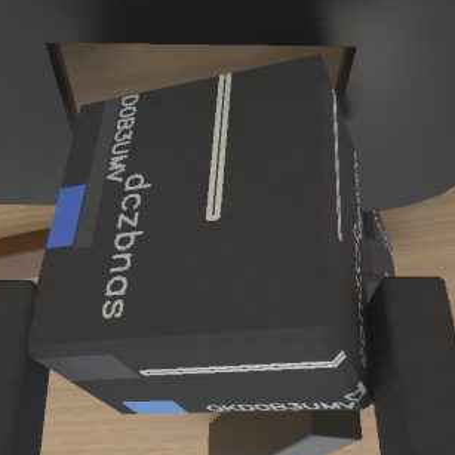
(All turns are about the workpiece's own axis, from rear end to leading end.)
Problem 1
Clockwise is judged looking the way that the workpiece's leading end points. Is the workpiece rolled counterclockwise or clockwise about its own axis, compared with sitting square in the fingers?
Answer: Counterclockwise
